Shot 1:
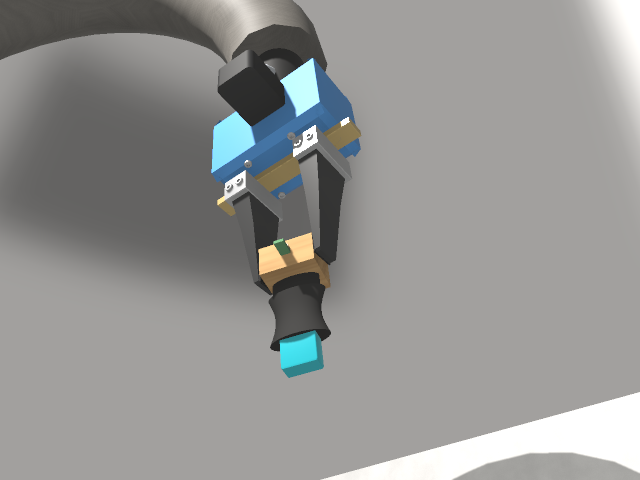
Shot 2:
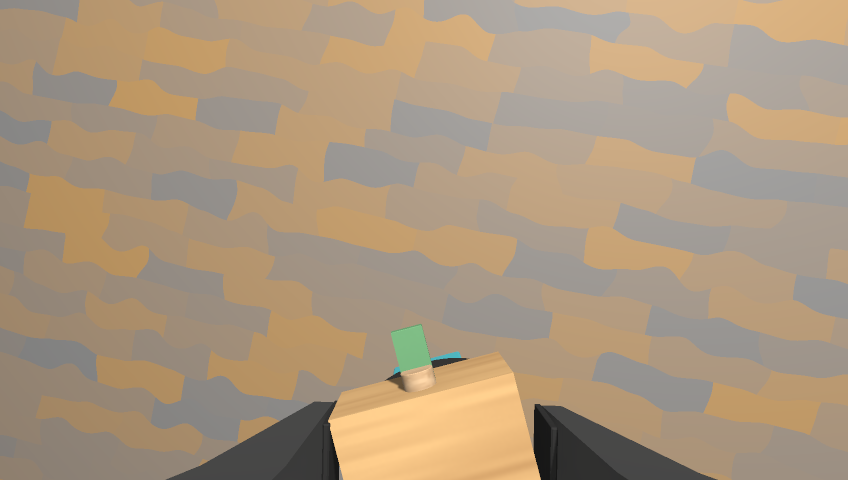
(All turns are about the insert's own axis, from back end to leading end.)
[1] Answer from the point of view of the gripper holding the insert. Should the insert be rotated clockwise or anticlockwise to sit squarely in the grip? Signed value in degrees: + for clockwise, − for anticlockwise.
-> 16
